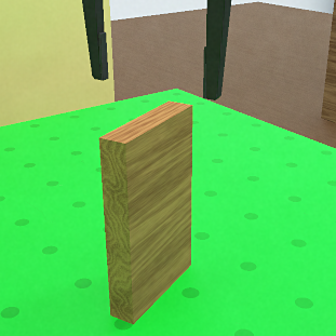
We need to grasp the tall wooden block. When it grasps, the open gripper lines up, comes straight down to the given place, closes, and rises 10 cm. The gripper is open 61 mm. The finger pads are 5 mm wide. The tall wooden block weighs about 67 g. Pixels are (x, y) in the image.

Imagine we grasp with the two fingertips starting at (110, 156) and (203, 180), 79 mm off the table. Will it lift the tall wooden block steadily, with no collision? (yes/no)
yes
